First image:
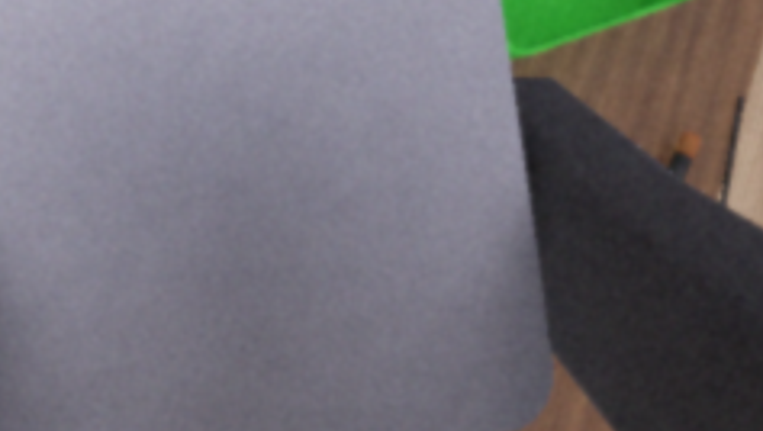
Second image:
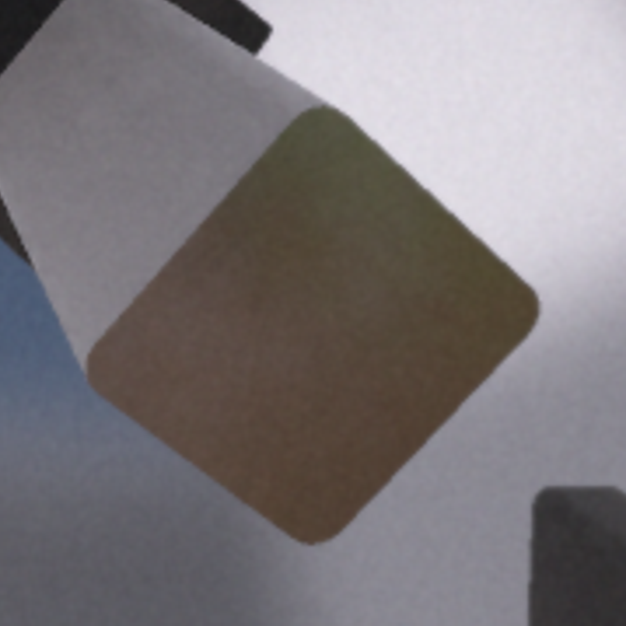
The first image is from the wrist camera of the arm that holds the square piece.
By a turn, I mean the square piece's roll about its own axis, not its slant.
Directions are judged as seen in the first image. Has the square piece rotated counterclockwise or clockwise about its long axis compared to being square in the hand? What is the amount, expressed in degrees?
counterclockwise, 5 degrees
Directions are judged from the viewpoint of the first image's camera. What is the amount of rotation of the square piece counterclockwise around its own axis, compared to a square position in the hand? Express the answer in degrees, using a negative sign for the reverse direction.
5
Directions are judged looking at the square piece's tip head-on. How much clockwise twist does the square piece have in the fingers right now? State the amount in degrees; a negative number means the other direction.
5
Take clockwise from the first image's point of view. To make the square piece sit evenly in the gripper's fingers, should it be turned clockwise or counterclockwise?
clockwise
